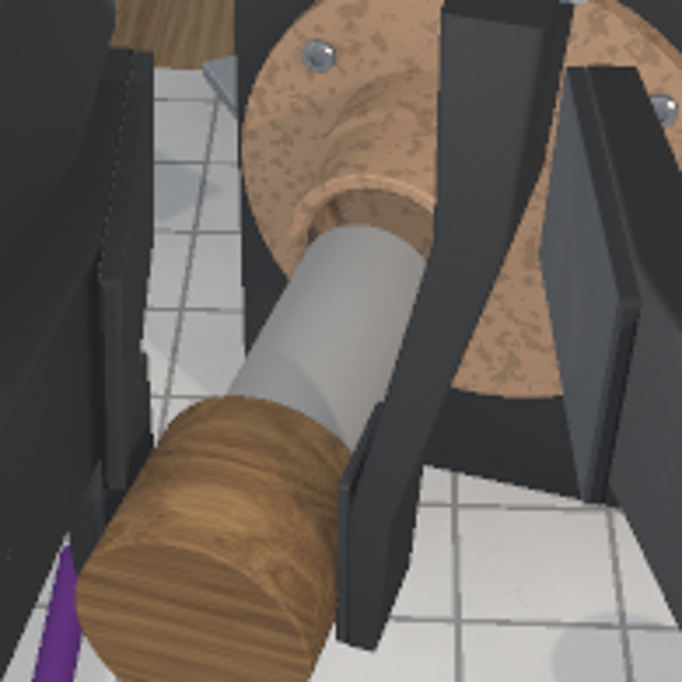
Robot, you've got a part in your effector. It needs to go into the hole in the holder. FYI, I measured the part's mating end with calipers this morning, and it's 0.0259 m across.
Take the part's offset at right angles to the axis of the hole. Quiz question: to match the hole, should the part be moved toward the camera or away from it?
Toward it
